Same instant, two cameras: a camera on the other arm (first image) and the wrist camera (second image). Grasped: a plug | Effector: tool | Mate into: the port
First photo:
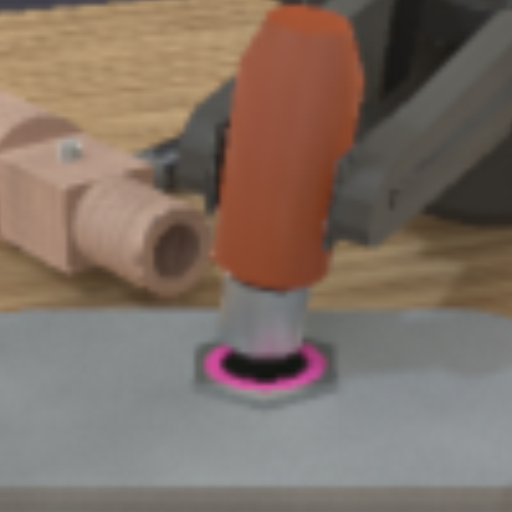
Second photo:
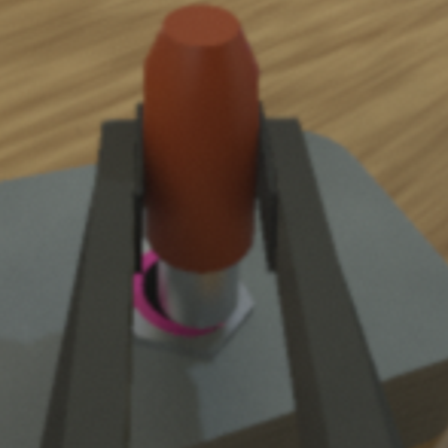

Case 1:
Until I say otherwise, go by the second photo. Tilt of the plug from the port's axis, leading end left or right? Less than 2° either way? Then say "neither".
Right
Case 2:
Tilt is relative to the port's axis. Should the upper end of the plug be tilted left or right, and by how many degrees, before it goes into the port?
Right, 9 degrees
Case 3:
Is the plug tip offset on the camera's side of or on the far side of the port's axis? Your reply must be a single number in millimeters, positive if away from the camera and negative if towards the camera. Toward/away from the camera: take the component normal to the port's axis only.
-2.6
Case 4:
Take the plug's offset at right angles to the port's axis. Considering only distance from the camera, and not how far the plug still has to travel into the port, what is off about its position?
It is too close to the camera
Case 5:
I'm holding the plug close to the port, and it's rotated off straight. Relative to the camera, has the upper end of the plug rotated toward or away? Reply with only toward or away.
toward
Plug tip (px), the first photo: (257, 346)
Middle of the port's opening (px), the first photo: (265, 363)
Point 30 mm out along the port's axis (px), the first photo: (265, 164)
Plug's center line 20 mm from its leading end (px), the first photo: (277, 222)
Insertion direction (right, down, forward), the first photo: [0.02, 0.87, 0.50]
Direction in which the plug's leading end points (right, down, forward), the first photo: [-0.12, 0.83, 0.55]
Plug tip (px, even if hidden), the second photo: (199, 303)
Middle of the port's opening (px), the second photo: (181, 288)
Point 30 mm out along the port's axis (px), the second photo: (211, 128)
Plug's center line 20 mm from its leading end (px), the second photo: (200, 195)
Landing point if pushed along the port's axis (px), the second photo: (198, 307)
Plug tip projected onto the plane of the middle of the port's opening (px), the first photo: (257, 351)
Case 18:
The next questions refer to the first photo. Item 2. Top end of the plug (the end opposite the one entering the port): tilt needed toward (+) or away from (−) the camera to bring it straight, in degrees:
-3°
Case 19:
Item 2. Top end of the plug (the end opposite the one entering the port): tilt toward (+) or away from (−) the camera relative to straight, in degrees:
3°
